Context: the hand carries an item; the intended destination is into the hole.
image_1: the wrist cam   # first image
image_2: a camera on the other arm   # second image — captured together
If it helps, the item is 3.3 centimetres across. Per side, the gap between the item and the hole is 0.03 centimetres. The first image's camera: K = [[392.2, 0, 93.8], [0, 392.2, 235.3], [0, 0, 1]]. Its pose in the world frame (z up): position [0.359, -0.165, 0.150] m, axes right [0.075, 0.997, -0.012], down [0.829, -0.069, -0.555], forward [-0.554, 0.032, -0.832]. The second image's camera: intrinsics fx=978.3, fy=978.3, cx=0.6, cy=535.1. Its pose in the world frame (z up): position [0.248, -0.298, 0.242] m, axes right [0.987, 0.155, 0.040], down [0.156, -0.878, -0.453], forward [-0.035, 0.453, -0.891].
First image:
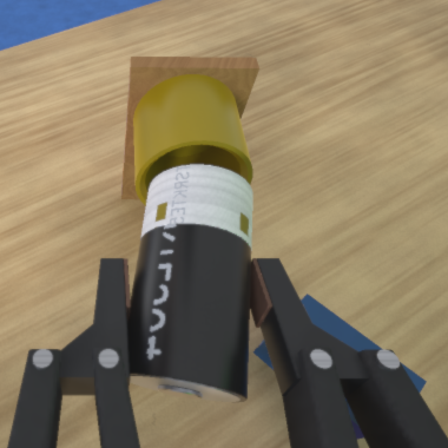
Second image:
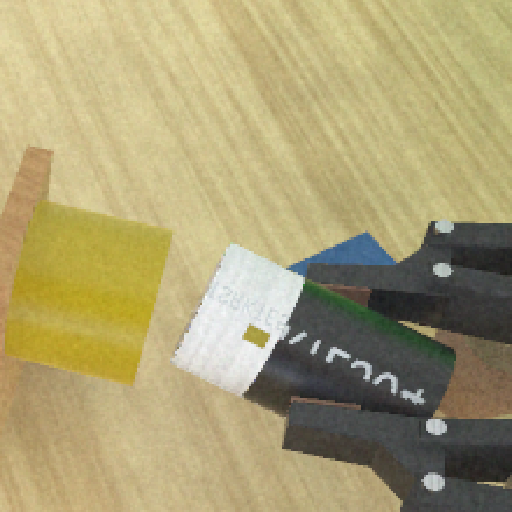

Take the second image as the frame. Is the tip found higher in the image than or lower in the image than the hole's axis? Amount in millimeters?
Higher, 4.3 mm
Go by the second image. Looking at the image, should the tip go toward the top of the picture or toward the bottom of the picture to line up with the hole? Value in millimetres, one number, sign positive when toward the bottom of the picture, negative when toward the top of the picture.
+4.3
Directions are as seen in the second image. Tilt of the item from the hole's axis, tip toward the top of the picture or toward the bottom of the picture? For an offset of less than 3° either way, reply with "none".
Up
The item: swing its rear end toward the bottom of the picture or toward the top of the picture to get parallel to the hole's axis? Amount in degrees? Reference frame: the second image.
Up, 12°
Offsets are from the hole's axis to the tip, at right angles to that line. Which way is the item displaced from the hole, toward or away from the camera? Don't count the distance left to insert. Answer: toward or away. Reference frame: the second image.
toward
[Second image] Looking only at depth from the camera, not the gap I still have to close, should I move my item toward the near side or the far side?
Toward the far side.
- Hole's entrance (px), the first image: [192, 183]
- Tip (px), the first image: [199, 194]
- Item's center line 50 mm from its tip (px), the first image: [184, 347]
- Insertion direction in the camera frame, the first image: [0.04, -0.83, 0.55]
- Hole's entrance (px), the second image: [152, 309]
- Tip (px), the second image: [198, 303]
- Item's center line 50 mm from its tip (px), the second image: [377, 389]
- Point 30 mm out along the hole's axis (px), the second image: [265, 336]
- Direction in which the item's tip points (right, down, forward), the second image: [-0.89, -0.44, 0.04]
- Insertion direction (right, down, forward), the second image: [-0.96, -0.25, 0.08]
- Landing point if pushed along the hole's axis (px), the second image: [157, 293]
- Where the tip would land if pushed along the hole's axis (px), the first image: [195, 170]
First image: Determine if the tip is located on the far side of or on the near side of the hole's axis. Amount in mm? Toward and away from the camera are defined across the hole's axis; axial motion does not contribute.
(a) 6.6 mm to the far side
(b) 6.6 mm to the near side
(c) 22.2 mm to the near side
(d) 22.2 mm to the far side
b
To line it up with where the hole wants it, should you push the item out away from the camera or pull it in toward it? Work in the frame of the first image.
Push out
